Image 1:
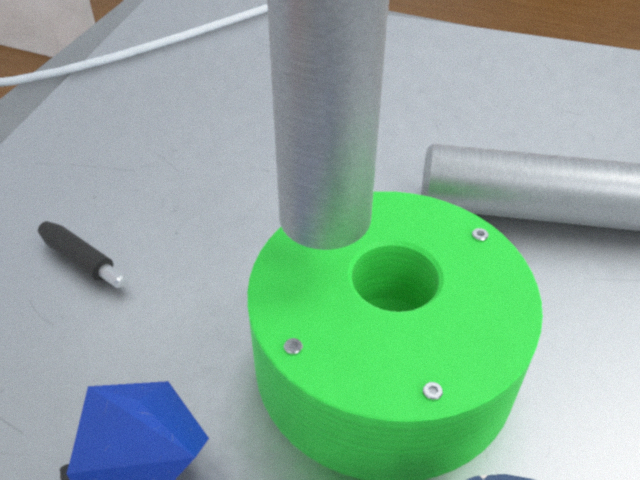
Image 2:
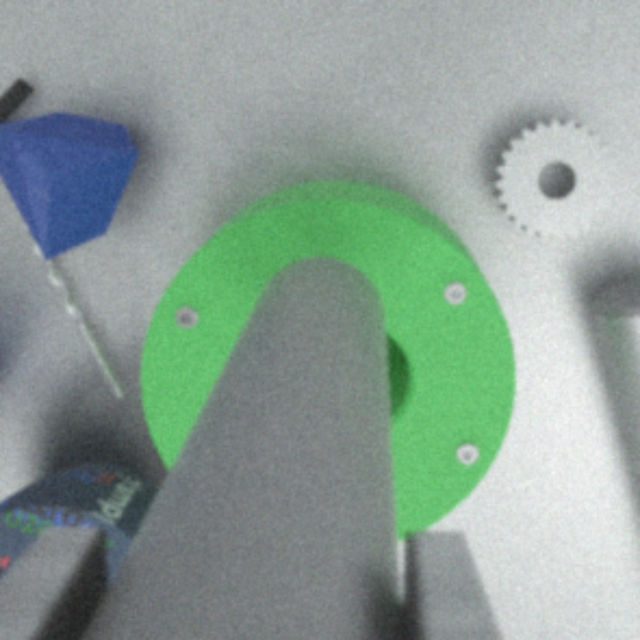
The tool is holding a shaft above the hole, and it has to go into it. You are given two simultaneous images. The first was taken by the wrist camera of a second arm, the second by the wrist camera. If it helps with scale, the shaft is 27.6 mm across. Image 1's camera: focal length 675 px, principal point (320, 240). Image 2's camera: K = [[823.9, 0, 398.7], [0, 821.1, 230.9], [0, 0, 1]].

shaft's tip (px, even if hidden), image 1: (325, 221)
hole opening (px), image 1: (395, 274)
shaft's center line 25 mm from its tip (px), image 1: (326, 156)
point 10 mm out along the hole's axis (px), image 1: (398, 253)
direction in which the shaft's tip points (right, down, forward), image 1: [0.00, 0.69, 0.72]
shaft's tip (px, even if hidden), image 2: (320, 316)
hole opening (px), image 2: (353, 379)
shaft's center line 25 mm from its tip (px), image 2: (312, 355)
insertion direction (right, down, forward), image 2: [-0.03, -0.19, 0.98]
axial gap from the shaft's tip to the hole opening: 0.0201 m
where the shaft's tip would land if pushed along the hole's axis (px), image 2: (325, 292)
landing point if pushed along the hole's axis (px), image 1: (324, 265)
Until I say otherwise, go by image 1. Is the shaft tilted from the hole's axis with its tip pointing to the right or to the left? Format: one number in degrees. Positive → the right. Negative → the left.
0.0
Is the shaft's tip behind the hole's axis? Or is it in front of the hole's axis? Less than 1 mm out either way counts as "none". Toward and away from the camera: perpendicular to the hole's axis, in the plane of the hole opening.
behind
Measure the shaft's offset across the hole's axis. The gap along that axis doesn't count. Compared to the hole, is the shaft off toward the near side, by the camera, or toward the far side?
Toward the far side, 1.8 mm.
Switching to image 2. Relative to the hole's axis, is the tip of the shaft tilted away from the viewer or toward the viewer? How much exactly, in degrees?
0.0 deg
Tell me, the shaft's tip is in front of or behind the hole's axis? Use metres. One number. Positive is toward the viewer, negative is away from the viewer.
+0.0211
